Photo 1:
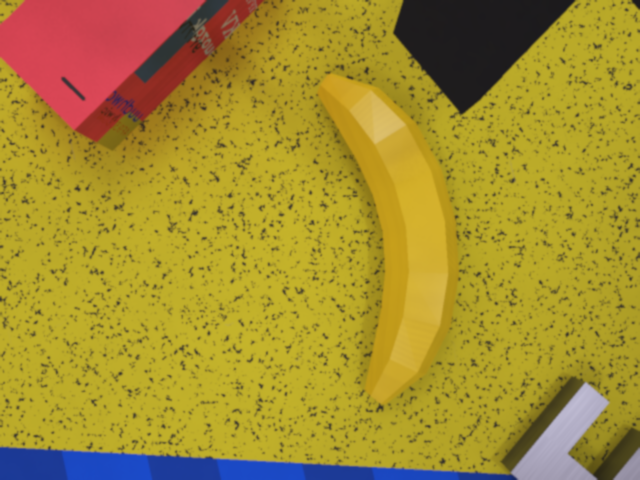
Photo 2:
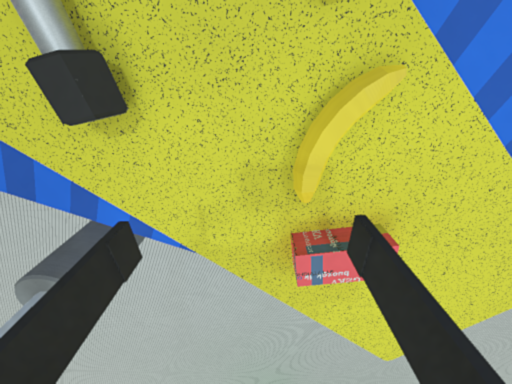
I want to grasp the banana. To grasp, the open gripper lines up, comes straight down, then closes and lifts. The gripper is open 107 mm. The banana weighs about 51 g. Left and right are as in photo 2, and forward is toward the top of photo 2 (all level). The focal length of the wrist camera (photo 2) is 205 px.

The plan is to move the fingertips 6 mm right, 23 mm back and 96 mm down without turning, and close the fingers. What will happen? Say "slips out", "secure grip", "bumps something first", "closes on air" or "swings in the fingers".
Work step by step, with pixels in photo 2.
Open fingertips: (200, 192) and (311, 188)
Their height above the table: 8 mm
Way in: a finger hits the banana at (316, 184).
Answer: bumps something first

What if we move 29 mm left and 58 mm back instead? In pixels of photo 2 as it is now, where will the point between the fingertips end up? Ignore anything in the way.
(198, 309)

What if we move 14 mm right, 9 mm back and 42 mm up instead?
(276, 340)

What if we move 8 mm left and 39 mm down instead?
(233, 198)

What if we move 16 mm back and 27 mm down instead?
(245, 229)
